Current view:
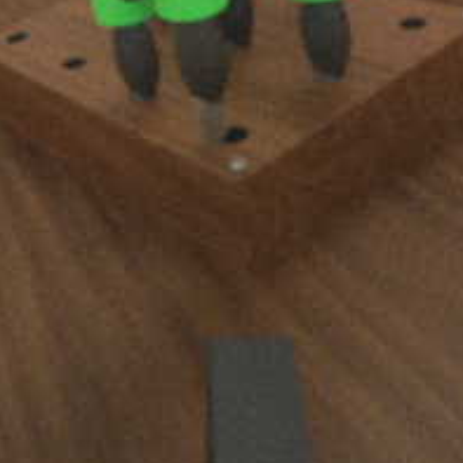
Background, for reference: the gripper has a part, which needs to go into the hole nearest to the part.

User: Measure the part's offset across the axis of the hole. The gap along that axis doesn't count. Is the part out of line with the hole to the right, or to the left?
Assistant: left

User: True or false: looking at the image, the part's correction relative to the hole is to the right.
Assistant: True

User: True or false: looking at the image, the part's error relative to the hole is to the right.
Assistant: False

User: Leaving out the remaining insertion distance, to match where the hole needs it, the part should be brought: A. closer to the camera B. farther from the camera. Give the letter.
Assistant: B

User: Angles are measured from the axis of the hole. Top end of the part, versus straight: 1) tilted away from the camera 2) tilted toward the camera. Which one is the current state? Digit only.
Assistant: 2
